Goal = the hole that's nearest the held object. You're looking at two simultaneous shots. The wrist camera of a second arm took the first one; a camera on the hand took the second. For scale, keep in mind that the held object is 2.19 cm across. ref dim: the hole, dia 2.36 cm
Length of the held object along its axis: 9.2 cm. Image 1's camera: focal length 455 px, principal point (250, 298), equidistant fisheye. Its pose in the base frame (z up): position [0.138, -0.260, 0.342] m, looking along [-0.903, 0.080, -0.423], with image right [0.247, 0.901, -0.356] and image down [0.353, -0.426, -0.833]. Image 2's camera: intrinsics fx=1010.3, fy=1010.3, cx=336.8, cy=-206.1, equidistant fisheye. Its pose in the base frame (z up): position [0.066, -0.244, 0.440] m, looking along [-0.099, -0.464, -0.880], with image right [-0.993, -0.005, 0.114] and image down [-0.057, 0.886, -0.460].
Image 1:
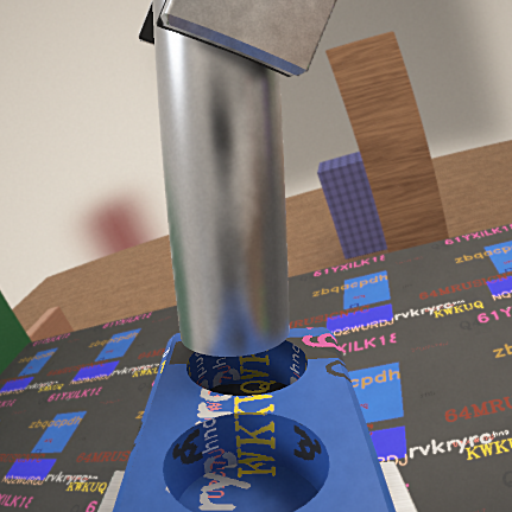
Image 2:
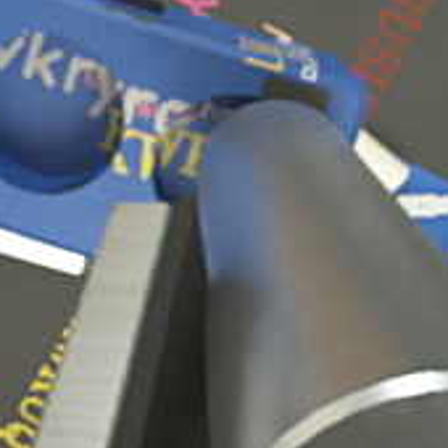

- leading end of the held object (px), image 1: (235, 331)
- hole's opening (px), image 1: (246, 361)
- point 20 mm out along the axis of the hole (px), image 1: (241, 263)
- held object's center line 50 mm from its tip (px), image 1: (217, 72)
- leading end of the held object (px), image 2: (276, 177)
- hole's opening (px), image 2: (235, 175)
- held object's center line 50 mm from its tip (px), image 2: (324, 300)
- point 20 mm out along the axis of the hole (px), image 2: (236, 211)
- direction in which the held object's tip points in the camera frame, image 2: [-0.15, 0.15, 0.98]
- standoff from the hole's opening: 4.1 mm
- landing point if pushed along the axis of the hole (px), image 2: (274, 170)
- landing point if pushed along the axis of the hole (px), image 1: (236, 349)
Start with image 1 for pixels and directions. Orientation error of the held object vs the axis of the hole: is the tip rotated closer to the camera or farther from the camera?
closer
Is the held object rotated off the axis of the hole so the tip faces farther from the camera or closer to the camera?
closer
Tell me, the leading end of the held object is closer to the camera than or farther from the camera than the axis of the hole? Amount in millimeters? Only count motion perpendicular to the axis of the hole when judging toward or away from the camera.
farther, 5.3 mm
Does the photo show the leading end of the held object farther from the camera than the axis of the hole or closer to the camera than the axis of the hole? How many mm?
farther, 5.3 mm
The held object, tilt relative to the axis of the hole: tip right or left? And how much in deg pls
right, 0.5°
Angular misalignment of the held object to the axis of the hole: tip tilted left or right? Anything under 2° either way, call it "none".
none
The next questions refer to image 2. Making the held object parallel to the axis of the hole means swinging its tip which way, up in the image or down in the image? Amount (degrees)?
0.0°
